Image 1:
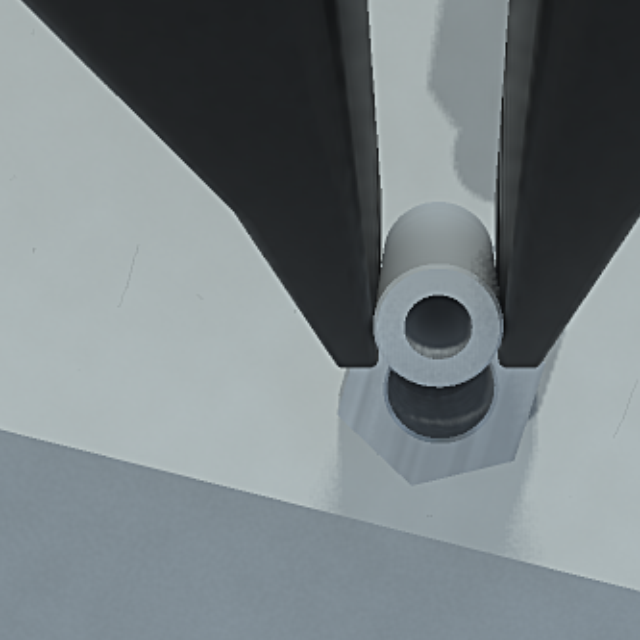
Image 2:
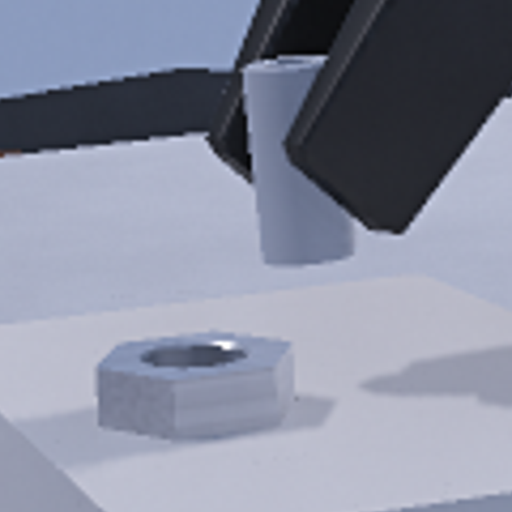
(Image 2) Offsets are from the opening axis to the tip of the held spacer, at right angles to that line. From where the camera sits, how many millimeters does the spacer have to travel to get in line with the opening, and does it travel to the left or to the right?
12 mm, to the left
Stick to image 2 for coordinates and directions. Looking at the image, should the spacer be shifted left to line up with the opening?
Yes
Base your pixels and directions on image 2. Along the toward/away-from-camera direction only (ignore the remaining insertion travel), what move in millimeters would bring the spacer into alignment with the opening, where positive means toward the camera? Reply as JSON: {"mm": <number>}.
{"mm": 9}
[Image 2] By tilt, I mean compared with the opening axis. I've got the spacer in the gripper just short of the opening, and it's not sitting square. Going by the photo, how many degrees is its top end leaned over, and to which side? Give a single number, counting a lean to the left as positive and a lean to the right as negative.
3.5°
